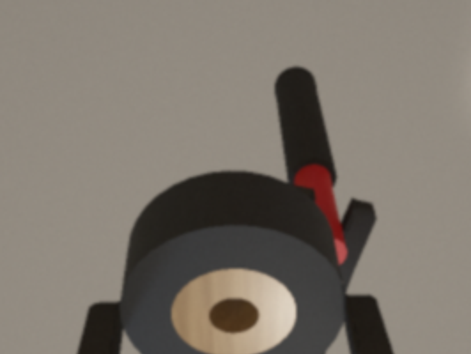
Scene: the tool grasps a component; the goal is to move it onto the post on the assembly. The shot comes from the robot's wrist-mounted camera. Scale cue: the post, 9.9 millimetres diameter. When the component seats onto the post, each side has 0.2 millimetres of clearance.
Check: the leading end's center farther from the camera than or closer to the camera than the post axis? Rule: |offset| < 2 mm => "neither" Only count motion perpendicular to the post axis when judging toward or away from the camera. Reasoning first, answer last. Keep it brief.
Leading end at (232, 257), post at (326, 254)
Gap along the axis ≈ 7.8 mm
Pushed straight on, it lands at (231, 235)
Its miss has a component of 29.6 px closer to the camera
Scale that way ≈ 3.29 px/mm
Offset = 29.6 / 3.29 = 9.0 mm
Answer: closer
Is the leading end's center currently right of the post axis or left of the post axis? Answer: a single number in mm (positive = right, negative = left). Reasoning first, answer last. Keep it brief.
Leading end at (232, 257), post at (326, 254)
Gap along the axis ≈ 7.8 mm
Pushed straight on, it lands at (231, 235)
Its miss has a component of 92.0 px left
Scale that way ≈ 4.23 px/mm
Offset = 92.0 / 4.23 = 21.7 mm
Answer: -21.7
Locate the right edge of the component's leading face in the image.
(334, 245)
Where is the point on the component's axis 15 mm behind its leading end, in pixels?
(233, 303)
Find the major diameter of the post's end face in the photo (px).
41 px
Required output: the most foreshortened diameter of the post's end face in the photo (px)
31 px
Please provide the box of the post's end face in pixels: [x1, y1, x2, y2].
[305, 238, 346, 269]
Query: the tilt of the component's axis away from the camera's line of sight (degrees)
40°
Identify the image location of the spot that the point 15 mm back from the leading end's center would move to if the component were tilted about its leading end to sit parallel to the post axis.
(233, 303)
